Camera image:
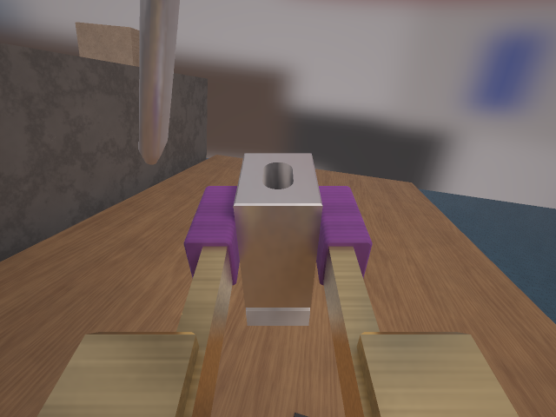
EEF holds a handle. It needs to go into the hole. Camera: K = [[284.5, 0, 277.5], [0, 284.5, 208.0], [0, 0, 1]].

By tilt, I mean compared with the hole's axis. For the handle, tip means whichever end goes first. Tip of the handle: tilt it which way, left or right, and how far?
16.8° to the right

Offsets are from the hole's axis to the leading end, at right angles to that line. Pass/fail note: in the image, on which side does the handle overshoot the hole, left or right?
Left

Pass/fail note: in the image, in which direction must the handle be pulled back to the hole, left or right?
Right

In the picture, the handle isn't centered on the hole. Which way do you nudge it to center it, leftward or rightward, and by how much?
Rightward, 29 mm

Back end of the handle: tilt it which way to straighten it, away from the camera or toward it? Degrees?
Away from the camera, 12.2°

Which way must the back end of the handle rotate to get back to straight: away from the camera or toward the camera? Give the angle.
Away from the camera, 12.2°

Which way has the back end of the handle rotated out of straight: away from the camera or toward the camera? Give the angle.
Toward the camera, 12.2°

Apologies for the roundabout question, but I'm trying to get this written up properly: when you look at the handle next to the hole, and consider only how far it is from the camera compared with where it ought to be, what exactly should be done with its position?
Move it closer to the camera

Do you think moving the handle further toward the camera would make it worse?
No

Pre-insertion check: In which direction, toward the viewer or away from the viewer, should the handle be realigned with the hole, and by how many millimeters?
Toward the viewer, 14 mm
